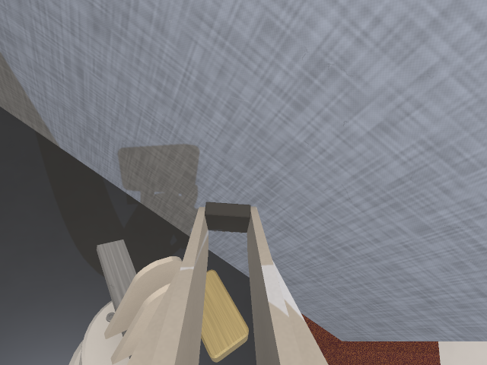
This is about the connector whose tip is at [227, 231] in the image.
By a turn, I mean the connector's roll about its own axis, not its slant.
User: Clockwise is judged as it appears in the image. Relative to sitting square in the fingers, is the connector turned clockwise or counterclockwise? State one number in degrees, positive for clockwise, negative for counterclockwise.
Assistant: 4.4
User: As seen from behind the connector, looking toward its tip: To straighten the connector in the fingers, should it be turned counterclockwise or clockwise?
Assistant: counterclockwise
